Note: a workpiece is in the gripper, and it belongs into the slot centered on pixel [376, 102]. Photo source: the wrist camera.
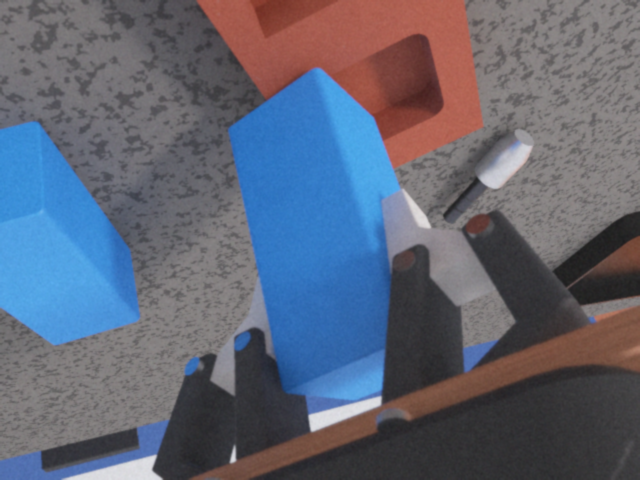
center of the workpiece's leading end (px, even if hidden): (303, 123)
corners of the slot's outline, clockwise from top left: (295, 92), (425, 27), (446, 110), (338, 162)
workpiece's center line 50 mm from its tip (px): (352, 290)
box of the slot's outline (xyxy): [295, 27, 446, 162]
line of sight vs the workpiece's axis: 51 degrees
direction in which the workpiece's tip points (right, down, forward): [-0.24, -0.85, 0.48]
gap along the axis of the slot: 1.2 mm
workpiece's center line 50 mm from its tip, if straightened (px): (363, 285)
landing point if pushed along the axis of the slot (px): (302, 120)
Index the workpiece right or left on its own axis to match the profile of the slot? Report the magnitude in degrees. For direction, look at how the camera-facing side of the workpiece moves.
right, 15 degrees
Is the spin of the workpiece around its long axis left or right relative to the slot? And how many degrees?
left, 15 degrees
